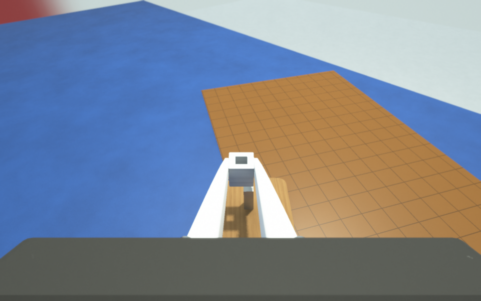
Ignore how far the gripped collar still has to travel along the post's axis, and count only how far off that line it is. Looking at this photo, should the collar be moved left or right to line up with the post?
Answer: It should be moved right.
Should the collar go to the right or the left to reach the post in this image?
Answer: The right
